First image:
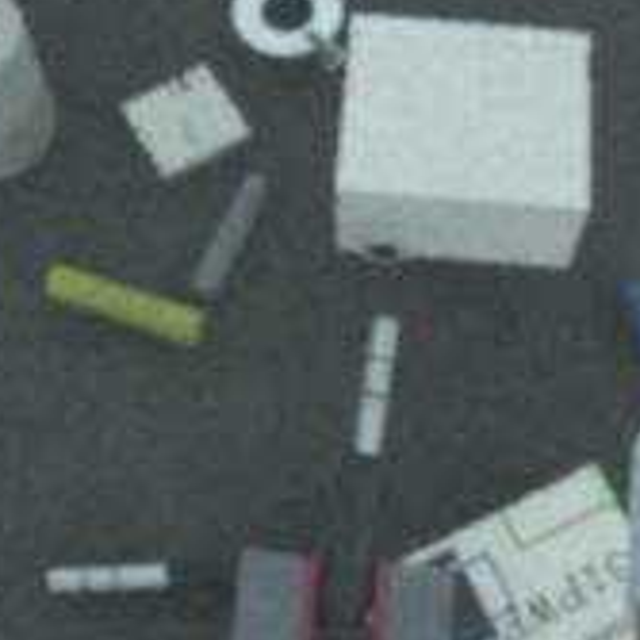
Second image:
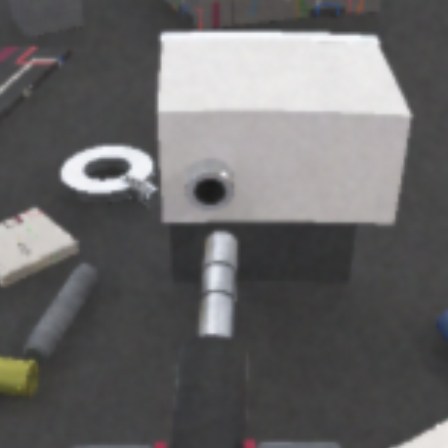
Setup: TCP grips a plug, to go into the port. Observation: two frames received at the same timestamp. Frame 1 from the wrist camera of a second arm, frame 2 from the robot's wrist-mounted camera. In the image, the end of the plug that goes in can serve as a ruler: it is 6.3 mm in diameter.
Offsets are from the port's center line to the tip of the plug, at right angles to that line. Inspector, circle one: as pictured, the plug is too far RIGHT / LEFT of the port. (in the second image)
Right
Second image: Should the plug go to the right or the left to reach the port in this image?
The left
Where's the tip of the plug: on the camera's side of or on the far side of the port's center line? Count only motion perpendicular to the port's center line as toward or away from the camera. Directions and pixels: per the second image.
Far side
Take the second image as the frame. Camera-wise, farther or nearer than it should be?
Farther
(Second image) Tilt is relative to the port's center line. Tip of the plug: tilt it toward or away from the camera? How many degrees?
Away, 7°
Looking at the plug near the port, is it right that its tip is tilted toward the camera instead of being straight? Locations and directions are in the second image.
Yes
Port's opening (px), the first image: (383, 251)
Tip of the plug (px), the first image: (387, 319)
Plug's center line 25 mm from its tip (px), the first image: (369, 435)
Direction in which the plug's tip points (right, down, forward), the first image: [0.16, -0.94, 0.30]
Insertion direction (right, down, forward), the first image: [0.09, -0.91, 0.41]
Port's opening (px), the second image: (210, 191)
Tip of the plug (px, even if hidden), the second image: (221, 241)
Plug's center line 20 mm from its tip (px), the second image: (216, 314)
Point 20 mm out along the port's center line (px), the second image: (211, 247)
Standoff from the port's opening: 0.0143 m
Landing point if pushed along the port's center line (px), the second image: (219, 202)
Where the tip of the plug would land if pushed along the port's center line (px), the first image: (392, 258)
